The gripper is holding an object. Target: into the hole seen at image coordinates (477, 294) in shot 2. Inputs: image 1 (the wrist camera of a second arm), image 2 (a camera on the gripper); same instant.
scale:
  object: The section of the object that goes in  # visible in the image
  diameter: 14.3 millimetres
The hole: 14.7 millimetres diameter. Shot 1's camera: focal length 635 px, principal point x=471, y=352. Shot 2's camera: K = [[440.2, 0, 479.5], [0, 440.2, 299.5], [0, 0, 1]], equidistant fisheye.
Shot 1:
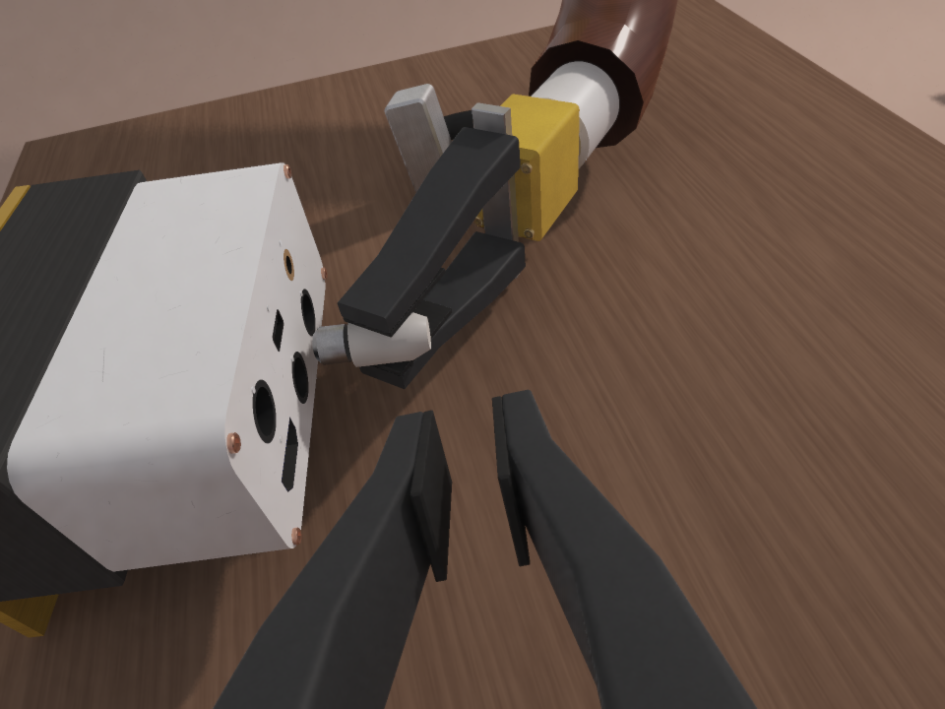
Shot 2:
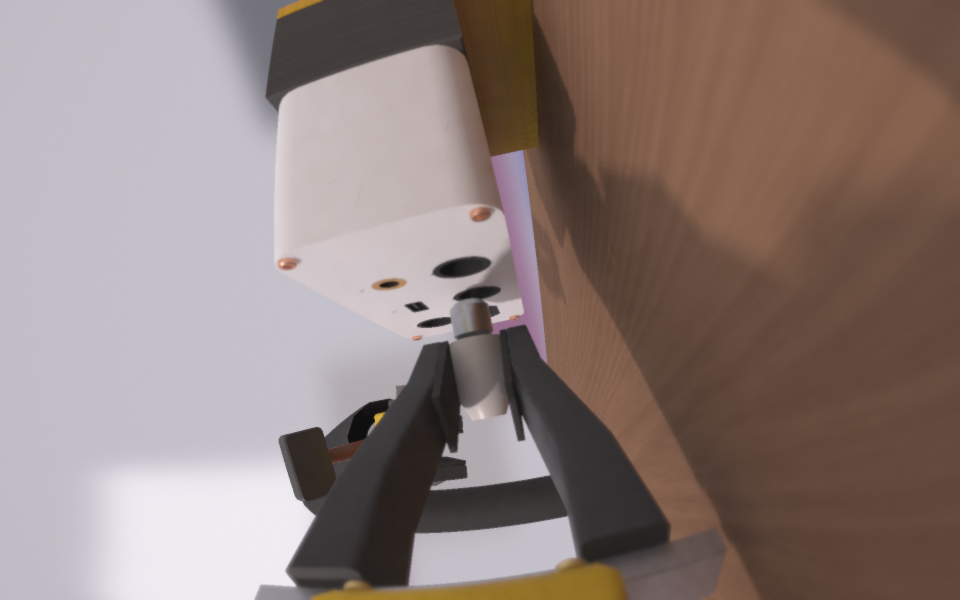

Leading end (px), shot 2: x=467, y=302
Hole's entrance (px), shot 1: x=300, y=377

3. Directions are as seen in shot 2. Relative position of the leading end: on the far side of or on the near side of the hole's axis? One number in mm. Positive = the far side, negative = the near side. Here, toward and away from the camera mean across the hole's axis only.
-11.3

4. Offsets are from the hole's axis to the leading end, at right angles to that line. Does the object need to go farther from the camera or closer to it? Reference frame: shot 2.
Farther from the camera, by 11.3 mm.

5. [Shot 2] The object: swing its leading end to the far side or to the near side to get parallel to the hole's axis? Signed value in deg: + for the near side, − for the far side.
-1
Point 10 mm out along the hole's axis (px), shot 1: x=327, y=373
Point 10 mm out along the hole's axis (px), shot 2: x=481, y=318
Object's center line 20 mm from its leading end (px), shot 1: x=369, y=340

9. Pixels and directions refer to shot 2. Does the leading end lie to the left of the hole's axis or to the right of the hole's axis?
Left

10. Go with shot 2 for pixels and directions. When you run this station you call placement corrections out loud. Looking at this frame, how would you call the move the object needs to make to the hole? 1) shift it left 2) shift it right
2
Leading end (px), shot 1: x=316, y=346
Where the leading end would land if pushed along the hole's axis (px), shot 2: x=465, y=287
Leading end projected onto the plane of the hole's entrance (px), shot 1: x=301, y=348

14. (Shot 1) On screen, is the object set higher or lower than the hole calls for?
higher

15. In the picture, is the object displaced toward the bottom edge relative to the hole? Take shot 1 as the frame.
No
